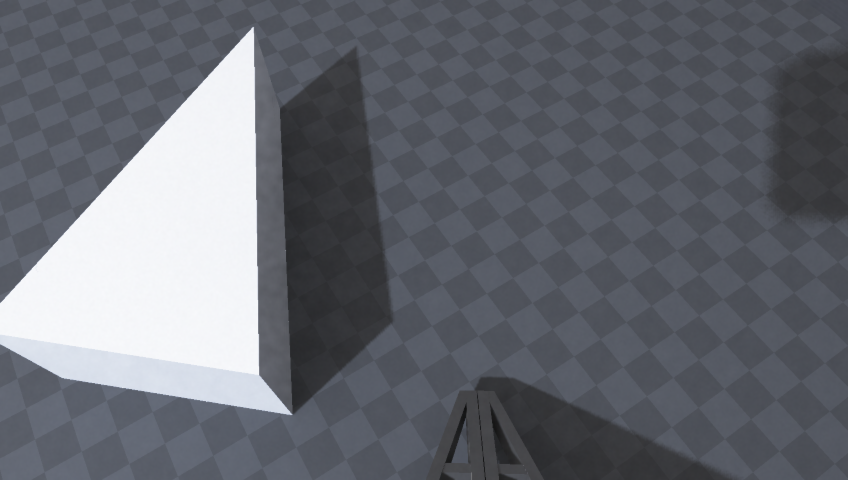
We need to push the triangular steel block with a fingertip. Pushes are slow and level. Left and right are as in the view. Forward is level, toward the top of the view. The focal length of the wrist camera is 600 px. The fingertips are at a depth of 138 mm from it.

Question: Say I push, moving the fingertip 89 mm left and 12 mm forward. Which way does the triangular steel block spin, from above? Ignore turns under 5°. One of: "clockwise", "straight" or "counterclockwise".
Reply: clockwise

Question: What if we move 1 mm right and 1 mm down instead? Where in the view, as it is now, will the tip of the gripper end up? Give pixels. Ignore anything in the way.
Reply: [481, 399]

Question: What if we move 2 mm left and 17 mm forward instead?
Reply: [465, 327]
